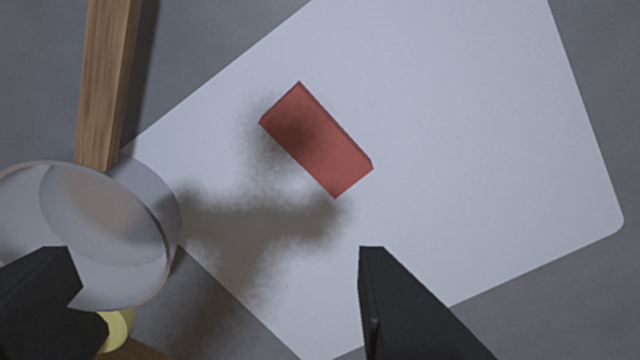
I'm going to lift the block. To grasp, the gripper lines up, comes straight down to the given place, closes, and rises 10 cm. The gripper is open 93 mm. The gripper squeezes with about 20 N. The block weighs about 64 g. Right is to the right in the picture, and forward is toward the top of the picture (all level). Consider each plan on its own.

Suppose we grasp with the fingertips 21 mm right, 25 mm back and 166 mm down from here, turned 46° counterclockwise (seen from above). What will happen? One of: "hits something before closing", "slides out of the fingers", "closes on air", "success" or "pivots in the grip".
success

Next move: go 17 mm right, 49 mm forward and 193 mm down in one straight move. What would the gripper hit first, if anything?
The table

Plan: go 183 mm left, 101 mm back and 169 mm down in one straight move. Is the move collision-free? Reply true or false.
false

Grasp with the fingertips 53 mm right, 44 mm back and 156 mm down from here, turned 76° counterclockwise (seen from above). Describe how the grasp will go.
It slips out as the fingers close.

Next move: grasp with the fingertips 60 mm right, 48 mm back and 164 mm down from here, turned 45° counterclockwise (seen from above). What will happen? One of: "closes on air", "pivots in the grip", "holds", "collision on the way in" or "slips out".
holds

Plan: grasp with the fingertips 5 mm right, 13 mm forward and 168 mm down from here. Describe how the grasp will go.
It slips out as the fingers close.

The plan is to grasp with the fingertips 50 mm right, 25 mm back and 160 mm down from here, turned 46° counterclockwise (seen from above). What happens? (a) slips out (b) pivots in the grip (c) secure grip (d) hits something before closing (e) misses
c

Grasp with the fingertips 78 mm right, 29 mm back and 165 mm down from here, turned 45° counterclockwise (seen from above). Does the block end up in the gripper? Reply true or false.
false

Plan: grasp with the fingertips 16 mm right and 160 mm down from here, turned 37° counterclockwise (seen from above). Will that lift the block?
Yes
